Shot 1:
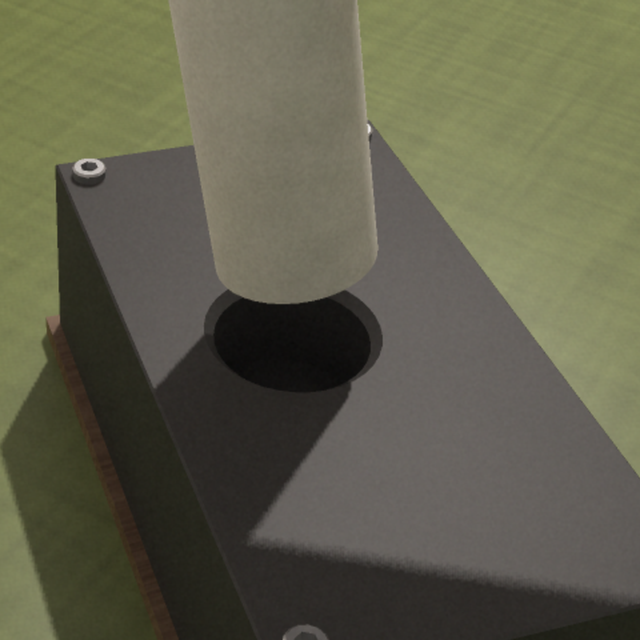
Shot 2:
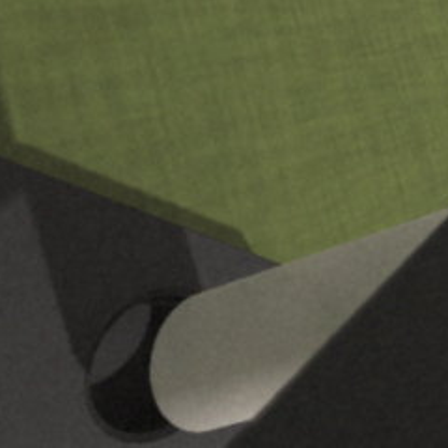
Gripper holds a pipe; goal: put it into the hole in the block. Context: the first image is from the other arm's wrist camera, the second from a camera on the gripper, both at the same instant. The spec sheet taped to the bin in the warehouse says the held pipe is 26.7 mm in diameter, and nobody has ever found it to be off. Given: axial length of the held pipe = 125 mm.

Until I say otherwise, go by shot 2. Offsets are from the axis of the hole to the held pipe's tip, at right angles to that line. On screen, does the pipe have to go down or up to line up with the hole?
Up
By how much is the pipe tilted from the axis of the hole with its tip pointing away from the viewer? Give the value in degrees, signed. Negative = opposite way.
-10.1
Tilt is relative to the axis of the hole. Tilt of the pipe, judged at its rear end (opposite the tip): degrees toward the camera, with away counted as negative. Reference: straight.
-10.1°
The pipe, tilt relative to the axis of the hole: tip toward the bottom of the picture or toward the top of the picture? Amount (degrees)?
6.9 degrees down
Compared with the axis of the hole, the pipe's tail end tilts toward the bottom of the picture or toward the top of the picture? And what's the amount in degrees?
6.9 degrees up
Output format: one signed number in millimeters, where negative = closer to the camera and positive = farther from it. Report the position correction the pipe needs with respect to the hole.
-2
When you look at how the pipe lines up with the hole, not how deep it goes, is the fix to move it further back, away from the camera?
No
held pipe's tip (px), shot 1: (295, 255)
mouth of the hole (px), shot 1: (293, 330)
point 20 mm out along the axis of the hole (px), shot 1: (305, 236)
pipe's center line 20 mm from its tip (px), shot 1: (282, 149)
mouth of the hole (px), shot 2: (162, 360)
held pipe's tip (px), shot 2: (208, 358)
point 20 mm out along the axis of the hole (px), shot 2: (213, 354)
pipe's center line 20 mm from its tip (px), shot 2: (280, 336)
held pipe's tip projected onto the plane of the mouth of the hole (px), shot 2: (172, 362)
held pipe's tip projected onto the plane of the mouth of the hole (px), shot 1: (287, 322)
